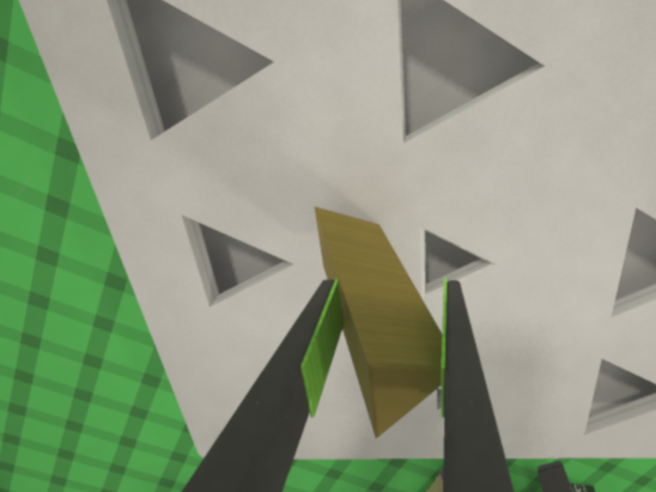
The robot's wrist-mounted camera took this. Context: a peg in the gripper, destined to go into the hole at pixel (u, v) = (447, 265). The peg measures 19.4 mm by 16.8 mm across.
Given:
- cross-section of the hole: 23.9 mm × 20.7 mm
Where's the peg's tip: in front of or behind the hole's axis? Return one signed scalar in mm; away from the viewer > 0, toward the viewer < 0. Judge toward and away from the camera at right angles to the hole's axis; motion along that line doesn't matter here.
-7.2
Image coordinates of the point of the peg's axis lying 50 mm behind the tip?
(396, 371)
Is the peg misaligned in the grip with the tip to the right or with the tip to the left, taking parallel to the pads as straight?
left
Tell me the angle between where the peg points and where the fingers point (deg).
25 degrees
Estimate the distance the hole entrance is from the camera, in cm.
12.8 cm
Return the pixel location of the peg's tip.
(339, 232)
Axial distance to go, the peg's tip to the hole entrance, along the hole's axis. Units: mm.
4.4 mm
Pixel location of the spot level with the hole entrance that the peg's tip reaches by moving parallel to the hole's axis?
(343, 223)
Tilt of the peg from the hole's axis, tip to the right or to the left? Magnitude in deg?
left, 25 degrees
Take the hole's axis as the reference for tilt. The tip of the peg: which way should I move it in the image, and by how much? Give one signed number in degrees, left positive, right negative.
-25°
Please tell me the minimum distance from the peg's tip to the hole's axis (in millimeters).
33.0 mm
